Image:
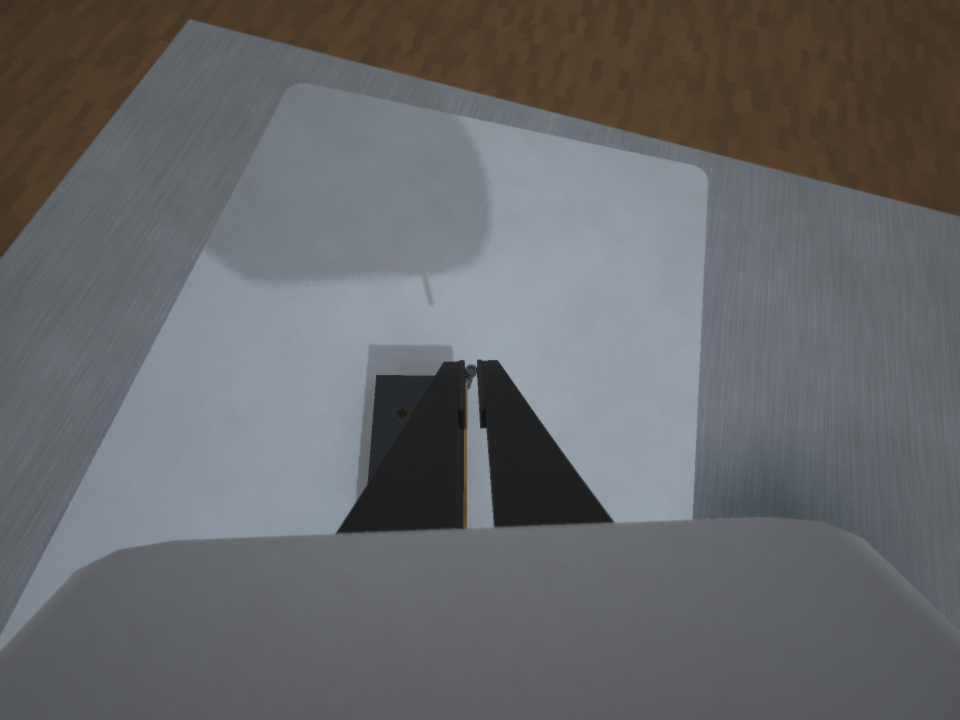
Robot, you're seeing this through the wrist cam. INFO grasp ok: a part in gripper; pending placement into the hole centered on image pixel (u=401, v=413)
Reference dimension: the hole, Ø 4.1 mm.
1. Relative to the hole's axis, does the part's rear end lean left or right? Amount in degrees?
4 degrees right

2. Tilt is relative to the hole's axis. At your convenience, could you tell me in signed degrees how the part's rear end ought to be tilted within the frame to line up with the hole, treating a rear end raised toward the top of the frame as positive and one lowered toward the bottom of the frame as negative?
-5°

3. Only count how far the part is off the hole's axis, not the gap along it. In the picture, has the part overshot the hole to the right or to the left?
It has overshot to the right.

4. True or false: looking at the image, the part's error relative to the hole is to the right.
True

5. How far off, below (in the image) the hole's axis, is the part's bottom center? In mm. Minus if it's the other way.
-6
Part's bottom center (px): [466, 386]
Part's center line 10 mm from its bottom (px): [469, 377]
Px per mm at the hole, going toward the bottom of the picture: 2.2
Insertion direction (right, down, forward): [-0.05, 0.34, 0.94]

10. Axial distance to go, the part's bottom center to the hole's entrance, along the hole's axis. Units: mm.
Unclear from nearly end-on: probably 20 to 41 mm. A side view would help.
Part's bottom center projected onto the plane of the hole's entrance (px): [465, 401]
